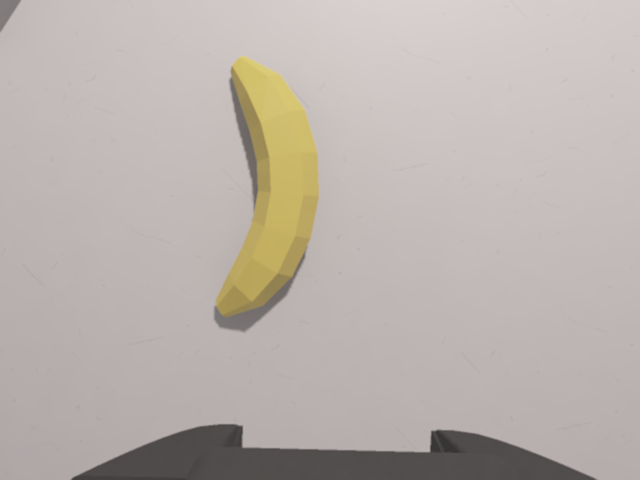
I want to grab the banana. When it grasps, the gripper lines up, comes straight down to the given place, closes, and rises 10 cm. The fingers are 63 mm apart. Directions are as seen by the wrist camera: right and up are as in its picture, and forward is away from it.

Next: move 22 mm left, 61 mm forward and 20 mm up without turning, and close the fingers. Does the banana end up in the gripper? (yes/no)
no

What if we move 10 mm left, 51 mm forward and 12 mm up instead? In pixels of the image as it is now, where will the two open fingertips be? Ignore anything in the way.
(238, 363) and (382, 367)

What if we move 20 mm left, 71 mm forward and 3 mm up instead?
(223, 370) and (355, 374)

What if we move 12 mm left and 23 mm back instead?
(190, 467) and (408, 473)

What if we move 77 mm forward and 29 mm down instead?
(267, 433) and (395, 437)
